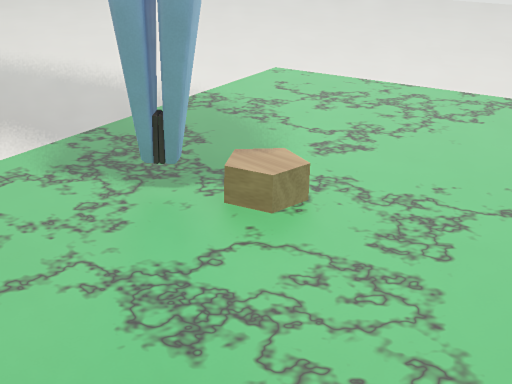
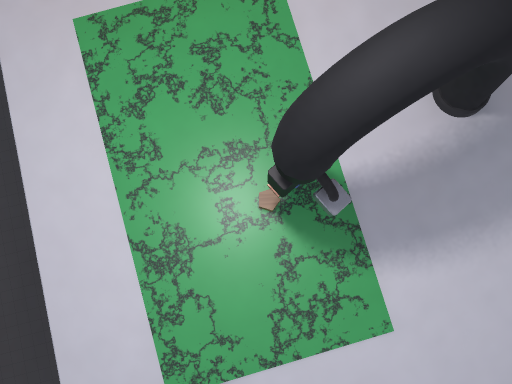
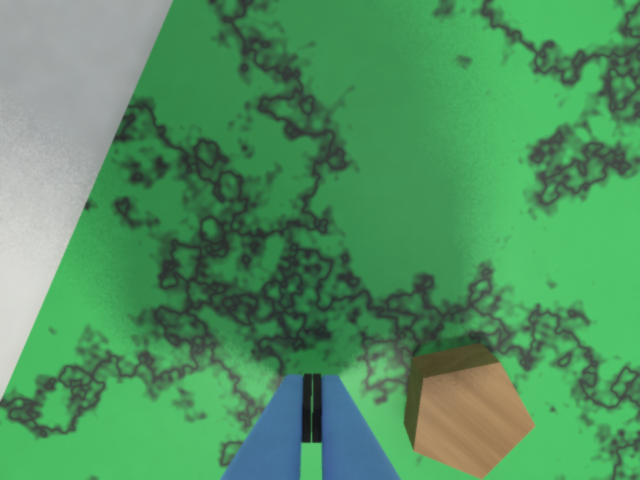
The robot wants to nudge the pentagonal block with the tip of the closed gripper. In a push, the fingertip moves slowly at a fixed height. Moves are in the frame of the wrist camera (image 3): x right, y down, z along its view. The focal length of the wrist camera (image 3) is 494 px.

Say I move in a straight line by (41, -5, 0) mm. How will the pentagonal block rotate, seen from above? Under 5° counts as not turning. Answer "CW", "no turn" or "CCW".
CW

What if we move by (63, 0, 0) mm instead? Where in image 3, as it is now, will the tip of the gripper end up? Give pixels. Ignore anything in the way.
(530, 388)
